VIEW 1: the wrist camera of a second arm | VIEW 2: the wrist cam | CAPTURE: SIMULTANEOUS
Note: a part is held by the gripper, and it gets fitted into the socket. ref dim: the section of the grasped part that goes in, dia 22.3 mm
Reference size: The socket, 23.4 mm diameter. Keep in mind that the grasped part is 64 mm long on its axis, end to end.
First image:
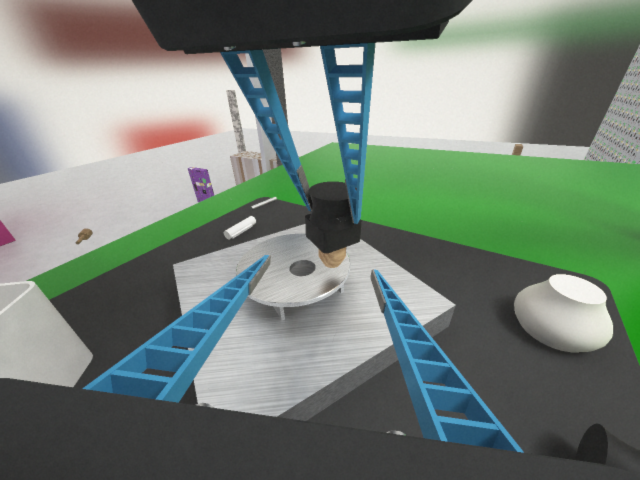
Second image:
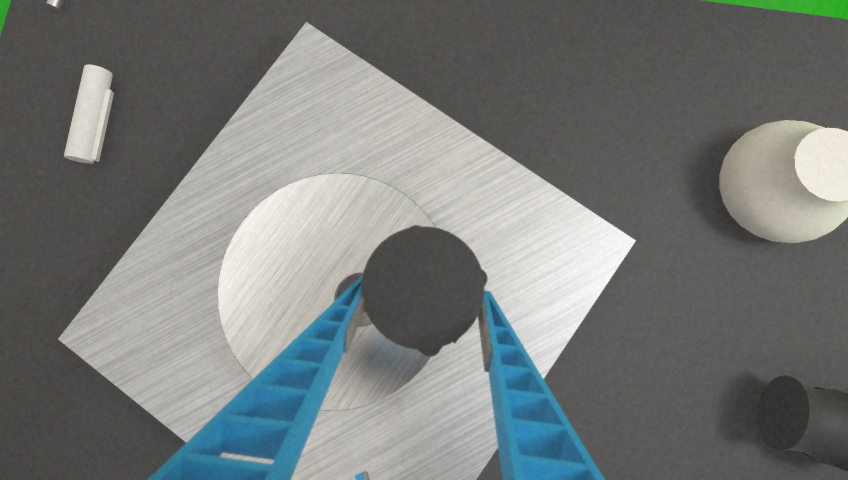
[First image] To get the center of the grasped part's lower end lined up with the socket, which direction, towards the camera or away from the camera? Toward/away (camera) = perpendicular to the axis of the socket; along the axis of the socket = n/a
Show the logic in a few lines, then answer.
Tip at (332, 262), socket at (302, 267)
Gap along the axis ≈ 11.2 mm
Pushed straight in, it lands at (332, 273)
Its miss has a component of 7.2 px towards the camera
Scale that way ≈ 0.72 px/mm
Offset = 7.2 / 0.72 = 10.0 mm
=> Away
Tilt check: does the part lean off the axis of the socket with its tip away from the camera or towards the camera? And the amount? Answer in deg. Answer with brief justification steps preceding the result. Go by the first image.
If it were straight, the part would be seen about 53° from end-on
It's seen about 52° from end-on
Its rear end leans 53 - 52 = 1° towards the camera, so its tip points away from the camera
=> 1° away
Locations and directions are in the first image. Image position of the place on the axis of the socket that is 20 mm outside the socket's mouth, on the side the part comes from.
(300, 249)
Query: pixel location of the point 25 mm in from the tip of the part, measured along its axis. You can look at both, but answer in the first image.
(332, 237)
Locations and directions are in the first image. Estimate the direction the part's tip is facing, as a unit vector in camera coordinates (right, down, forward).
[0.01, 0.84, 0.54]
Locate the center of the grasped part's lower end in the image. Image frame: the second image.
(423, 293)
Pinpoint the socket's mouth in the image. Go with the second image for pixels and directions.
(360, 299)
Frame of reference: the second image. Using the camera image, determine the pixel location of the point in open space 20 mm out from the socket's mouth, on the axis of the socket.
(352, 298)
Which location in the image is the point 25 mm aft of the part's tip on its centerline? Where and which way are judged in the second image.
(423, 291)
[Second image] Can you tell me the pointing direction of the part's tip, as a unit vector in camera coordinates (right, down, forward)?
[0.00, 0.13, 0.99]
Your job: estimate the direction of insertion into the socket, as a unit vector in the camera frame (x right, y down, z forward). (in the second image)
[0.03, 0.14, 0.99]
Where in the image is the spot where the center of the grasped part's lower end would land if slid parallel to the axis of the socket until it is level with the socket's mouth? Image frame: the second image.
(424, 293)
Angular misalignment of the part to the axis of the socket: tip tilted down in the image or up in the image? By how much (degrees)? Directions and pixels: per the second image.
0°
